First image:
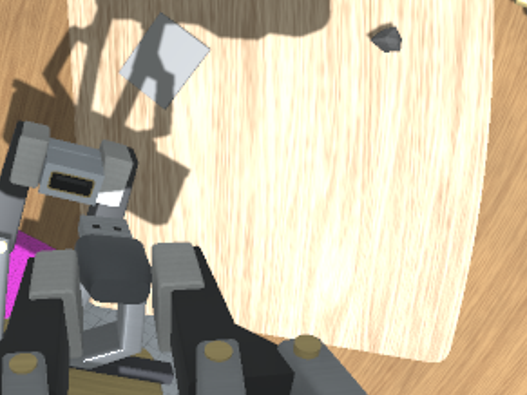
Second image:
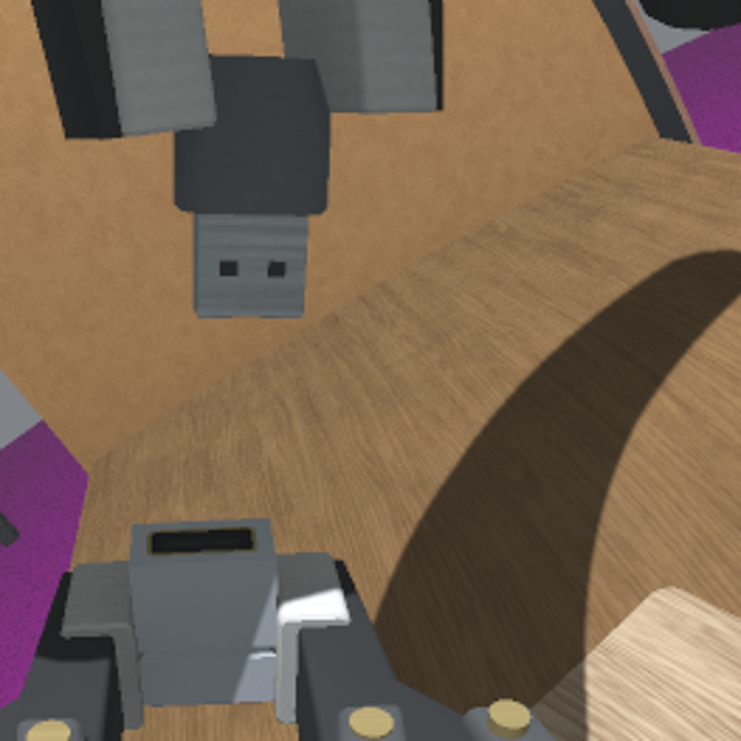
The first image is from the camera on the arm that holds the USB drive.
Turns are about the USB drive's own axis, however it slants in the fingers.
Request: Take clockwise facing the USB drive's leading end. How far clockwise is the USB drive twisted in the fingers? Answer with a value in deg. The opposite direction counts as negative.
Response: -15
